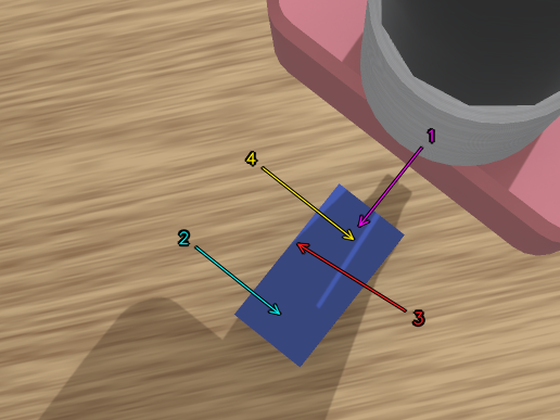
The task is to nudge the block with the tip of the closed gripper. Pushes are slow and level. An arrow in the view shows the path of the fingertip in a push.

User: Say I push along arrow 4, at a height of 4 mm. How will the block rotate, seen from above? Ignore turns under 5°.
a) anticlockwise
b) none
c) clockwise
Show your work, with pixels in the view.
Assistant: The push goes from [262, 168] to [353, 239].
In the view, it goes mostly right.
The center of mass is at [319, 276].
The push's line passes above the center of mass.
Pushing right, above the center of mass, turns it clockwise.
Answer: c
